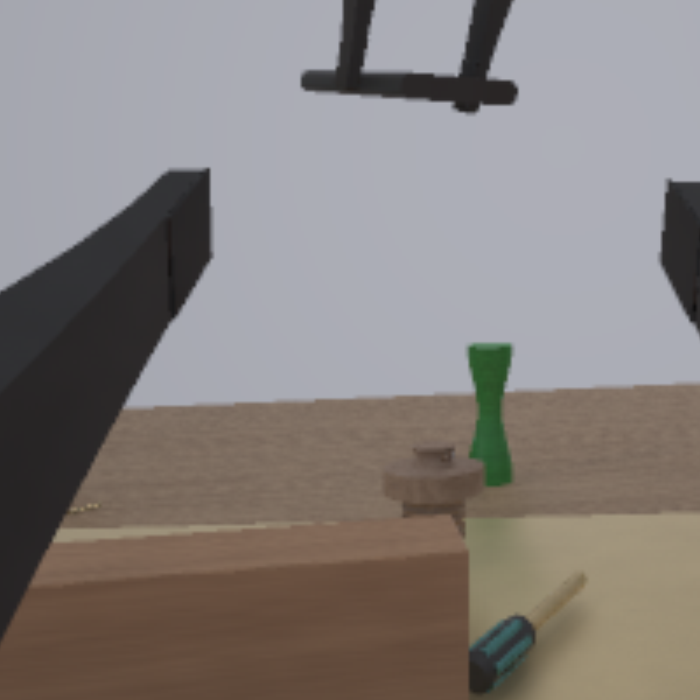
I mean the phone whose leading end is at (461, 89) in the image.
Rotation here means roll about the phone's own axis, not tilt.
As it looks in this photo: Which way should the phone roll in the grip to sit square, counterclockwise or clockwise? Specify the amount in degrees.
6 degrees clockwise

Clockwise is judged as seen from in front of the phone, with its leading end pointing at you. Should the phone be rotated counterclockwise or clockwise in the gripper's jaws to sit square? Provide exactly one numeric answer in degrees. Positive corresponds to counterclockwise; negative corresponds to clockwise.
-6

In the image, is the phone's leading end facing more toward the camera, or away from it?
toward

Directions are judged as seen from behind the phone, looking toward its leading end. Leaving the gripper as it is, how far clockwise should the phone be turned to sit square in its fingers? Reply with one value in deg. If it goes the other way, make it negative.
-6
